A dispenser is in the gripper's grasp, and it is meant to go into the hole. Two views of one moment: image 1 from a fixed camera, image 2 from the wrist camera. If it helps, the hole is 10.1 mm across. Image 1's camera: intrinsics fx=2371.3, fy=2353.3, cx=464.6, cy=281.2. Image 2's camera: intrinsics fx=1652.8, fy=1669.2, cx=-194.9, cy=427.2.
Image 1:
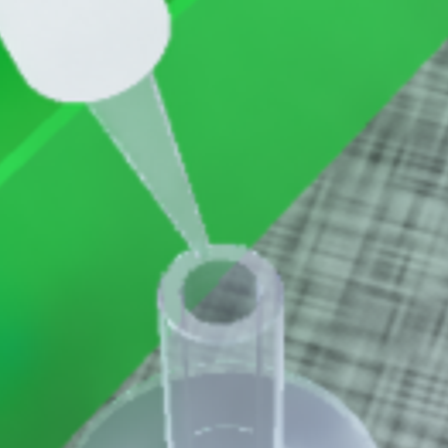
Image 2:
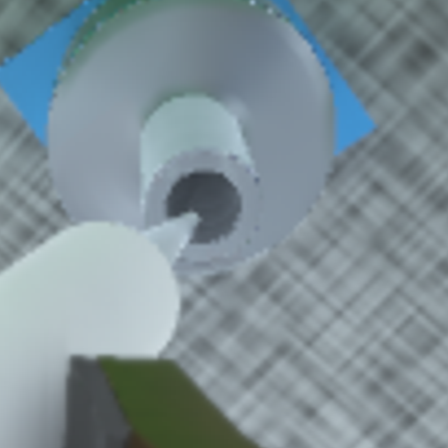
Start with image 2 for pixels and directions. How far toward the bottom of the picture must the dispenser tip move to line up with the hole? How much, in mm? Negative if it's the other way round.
0.4
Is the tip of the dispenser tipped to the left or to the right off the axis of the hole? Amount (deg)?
Right, 15 degrees
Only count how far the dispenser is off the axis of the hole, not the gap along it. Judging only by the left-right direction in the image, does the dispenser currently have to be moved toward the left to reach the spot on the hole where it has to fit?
No
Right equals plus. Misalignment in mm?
-1.9 mm
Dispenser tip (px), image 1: [204, 252]
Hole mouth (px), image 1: [220, 291]
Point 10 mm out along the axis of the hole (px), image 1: [219, 244]
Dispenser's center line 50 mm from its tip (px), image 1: [75, 4]
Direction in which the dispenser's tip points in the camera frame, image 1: [0.17, 0.51, 0.84]
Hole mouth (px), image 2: [203, 207]
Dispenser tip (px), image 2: [191, 218]
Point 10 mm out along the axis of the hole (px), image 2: [206, 224]
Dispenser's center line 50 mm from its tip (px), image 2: [85, 313]
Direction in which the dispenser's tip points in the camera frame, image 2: [0.42, -0.30, 0.86]
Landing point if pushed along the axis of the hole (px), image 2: [189, 204]
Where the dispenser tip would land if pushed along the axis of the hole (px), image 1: [205, 293]
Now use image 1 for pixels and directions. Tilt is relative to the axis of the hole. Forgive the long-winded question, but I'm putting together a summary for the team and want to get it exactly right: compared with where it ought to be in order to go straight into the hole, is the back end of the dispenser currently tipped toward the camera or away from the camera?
Toward
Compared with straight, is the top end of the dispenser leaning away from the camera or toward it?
Toward
